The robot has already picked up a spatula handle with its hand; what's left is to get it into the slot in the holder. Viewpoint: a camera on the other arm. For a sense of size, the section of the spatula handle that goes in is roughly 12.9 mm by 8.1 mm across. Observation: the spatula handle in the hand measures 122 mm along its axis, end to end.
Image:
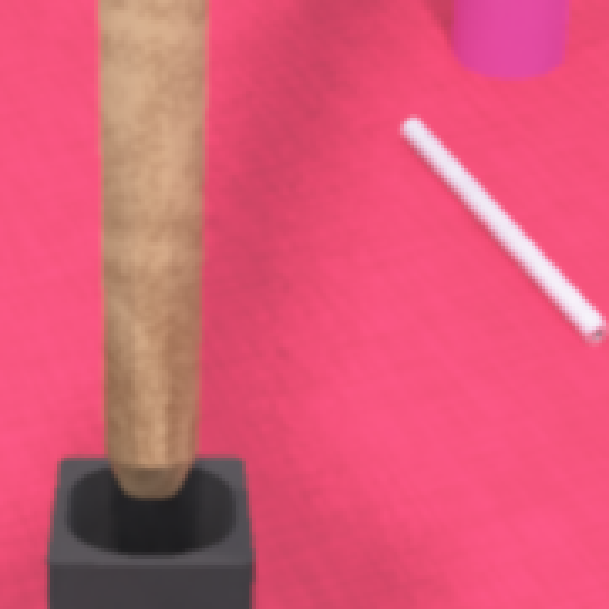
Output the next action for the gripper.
It's lined up and straight, so slide it straight in.

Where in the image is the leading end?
(151, 479)

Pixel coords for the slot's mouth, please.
(151, 506)

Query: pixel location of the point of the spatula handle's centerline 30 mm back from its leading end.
(152, 121)

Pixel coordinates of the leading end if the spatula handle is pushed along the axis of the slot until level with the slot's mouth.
(151, 506)
